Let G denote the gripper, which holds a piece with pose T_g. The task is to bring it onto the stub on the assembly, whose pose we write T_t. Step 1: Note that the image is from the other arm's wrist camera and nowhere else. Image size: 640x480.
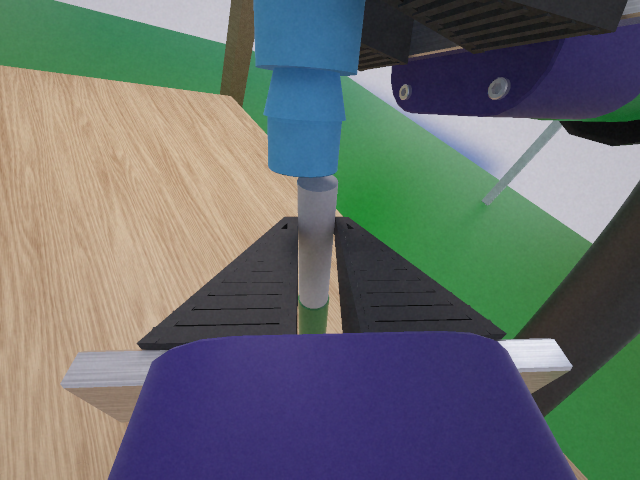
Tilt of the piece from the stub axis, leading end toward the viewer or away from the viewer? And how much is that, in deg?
toward, 13 deg

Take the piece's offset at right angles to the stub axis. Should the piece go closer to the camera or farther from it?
Farther

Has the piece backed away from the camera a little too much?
No

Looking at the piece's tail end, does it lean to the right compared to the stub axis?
yes

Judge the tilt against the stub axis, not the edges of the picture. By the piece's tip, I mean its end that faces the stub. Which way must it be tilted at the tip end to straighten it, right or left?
right

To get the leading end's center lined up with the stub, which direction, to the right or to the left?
right

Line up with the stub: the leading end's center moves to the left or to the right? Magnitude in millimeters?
right, 4.2 mm
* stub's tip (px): (317, 181)
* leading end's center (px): (303, 168)
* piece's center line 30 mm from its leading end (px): (308, 33)
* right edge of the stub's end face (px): (338, 181)
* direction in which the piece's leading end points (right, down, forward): [-0.07, 0.89, 0.46]
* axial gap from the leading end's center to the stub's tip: 4.9 mm
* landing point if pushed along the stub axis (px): (303, 184)
